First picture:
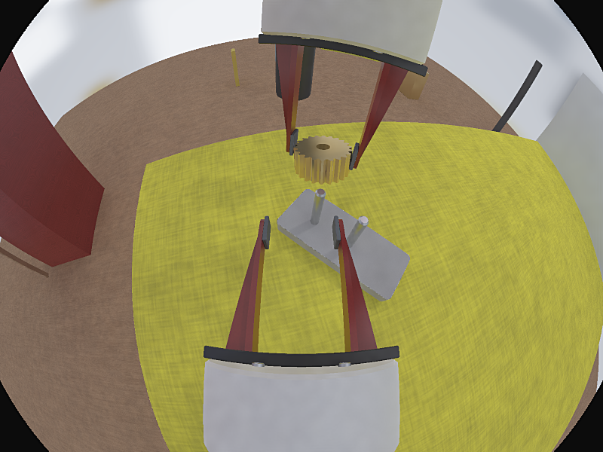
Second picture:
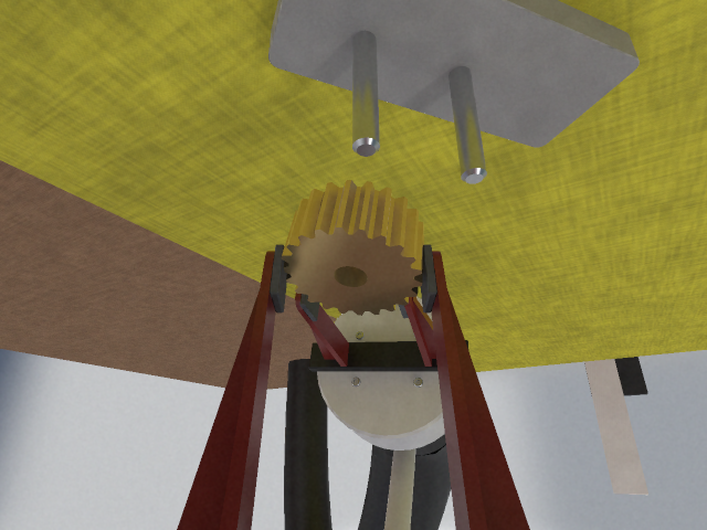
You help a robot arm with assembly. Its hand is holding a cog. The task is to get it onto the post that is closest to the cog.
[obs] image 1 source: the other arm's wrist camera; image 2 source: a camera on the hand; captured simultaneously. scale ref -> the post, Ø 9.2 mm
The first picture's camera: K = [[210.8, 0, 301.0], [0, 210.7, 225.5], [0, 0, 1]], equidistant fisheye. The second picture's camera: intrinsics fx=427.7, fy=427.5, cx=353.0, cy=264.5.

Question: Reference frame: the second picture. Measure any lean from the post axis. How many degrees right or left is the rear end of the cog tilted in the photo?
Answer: 7.3° left.
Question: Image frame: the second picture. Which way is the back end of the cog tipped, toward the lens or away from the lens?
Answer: Toward the lens
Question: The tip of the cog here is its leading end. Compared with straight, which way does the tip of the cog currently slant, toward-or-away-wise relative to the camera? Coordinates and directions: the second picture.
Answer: Away from the camera
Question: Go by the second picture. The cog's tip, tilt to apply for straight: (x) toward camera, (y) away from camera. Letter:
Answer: x
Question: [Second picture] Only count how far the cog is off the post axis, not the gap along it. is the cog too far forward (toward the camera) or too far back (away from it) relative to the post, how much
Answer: too far back, 1.4 mm
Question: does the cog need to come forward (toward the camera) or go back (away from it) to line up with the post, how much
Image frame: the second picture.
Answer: forward, 1.4 mm
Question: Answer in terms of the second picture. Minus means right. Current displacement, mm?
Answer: 2.6 mm
